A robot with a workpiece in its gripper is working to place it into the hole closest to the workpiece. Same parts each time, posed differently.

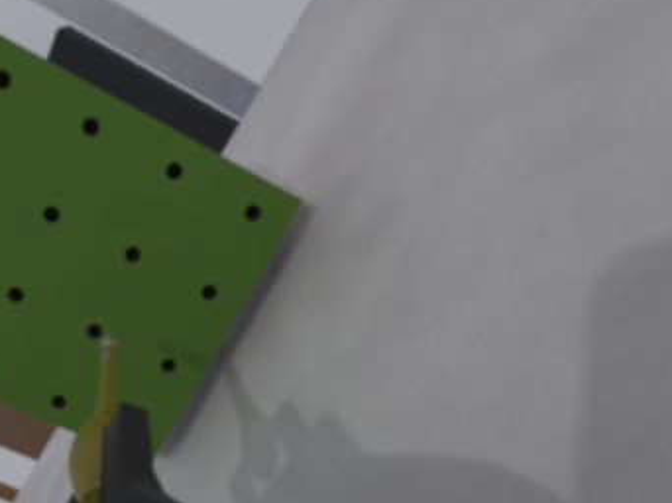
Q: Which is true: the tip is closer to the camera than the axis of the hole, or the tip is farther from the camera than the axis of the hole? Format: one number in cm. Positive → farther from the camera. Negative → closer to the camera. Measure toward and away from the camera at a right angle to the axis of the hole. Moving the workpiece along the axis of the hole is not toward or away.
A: -0.1
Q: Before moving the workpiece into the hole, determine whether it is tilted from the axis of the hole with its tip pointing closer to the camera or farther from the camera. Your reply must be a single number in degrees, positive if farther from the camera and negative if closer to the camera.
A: -7
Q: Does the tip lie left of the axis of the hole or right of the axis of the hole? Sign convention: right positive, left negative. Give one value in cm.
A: 0.4
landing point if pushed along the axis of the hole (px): (107, 327)
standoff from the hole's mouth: 1.5 cm

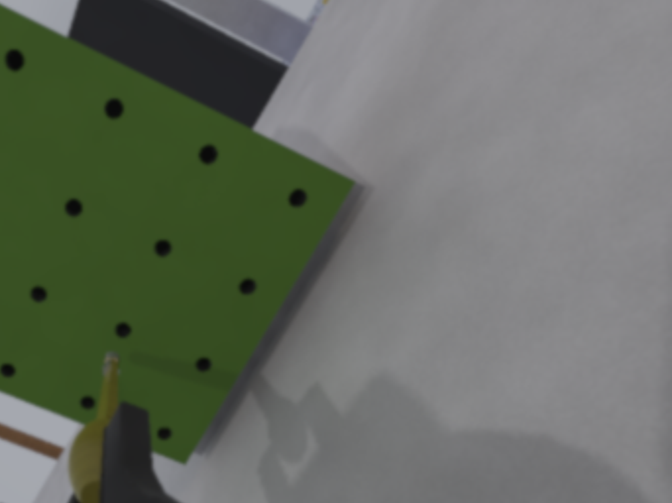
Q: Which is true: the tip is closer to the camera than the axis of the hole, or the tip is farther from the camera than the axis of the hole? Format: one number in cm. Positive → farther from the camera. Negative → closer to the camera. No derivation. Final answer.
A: 0.7
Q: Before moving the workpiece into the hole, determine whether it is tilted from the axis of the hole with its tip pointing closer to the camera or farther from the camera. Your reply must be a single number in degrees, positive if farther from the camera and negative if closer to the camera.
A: 3
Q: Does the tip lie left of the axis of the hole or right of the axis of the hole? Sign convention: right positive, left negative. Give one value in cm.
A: -0.3
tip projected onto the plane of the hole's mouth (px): (112, 351)
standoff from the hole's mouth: 0.6 cm

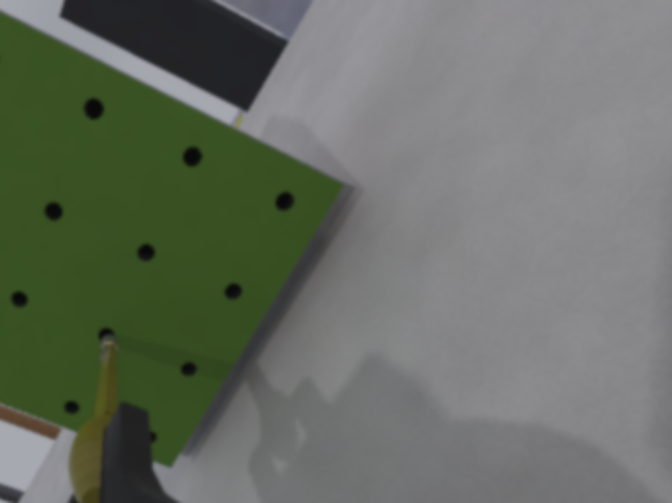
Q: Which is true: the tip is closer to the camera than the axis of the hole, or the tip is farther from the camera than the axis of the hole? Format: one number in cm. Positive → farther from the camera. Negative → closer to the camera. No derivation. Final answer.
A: 0.1
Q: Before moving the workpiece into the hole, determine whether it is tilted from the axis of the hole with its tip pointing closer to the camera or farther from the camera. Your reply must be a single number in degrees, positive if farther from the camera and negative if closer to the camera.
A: 0
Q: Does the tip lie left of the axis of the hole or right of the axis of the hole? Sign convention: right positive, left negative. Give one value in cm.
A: 0.1
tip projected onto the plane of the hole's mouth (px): (109, 338)
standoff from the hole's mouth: 0.2 cm

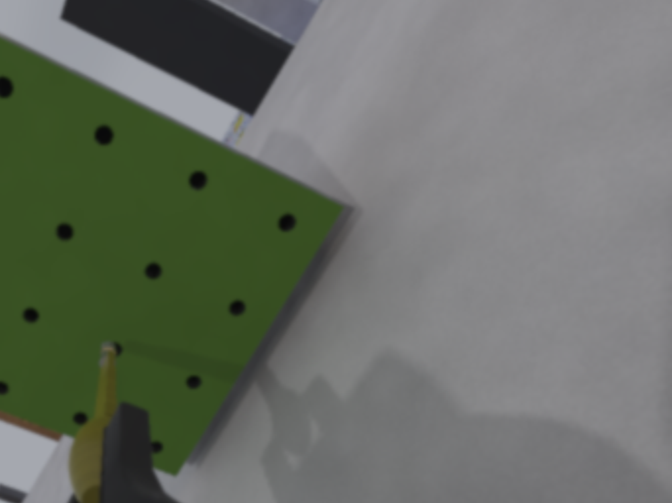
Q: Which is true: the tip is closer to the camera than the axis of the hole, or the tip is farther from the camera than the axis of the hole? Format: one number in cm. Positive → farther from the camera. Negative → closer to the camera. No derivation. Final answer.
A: -0.3
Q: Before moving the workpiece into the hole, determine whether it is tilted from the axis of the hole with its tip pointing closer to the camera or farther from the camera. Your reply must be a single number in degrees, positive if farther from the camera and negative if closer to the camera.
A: 2
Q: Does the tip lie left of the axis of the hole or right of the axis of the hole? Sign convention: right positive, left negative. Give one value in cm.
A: -0.2
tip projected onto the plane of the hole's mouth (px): (108, 340)
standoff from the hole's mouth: 0.5 cm

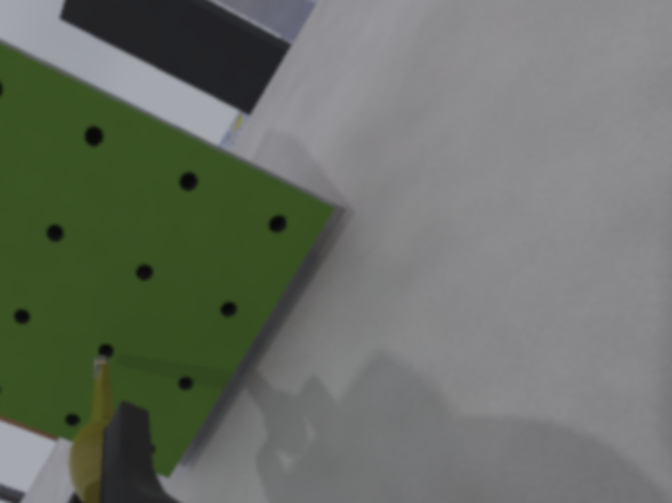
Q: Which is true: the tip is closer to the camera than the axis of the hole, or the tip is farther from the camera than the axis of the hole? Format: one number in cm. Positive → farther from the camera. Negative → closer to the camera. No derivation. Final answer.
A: 0.1
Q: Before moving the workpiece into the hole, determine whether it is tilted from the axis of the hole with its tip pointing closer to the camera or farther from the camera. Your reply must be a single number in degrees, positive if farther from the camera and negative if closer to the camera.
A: 7
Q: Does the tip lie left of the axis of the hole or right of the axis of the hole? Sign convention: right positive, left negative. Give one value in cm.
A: -0.1
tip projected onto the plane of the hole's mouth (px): (102, 354)
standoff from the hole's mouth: 0.5 cm

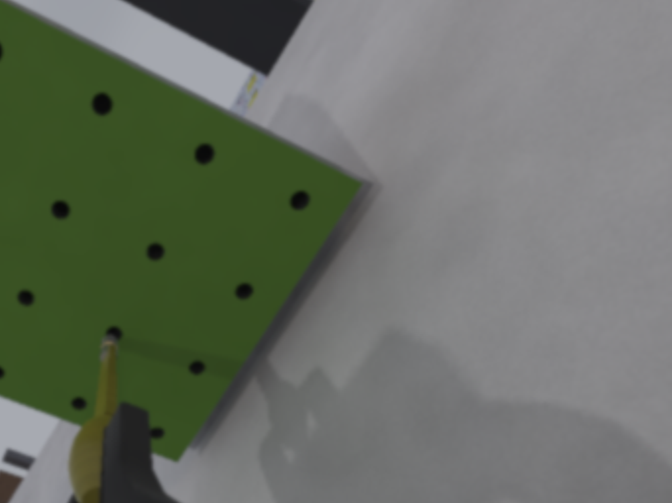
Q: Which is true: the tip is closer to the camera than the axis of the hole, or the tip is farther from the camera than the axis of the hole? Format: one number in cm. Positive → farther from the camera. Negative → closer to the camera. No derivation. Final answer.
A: 0.2
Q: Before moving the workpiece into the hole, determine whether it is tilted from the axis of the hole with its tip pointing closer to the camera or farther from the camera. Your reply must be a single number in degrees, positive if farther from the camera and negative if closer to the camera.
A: 4
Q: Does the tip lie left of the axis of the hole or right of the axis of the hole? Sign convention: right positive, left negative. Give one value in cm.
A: -0.1
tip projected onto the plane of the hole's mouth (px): (109, 340)
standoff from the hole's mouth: 0.1 cm

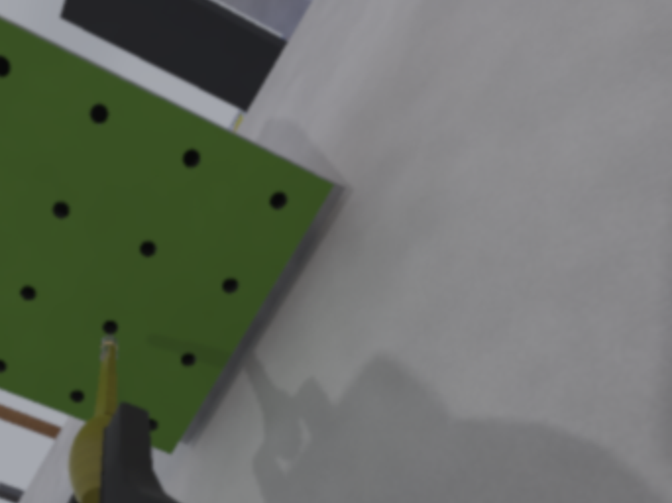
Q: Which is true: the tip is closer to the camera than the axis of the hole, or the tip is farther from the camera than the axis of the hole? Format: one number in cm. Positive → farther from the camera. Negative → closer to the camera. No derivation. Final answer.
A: 0.0
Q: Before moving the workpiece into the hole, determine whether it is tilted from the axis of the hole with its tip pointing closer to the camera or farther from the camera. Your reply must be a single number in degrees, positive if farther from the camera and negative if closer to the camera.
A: 0
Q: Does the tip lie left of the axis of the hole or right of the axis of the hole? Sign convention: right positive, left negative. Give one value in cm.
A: 0.0
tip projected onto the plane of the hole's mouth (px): (110, 327)
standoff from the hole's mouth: 1.1 cm
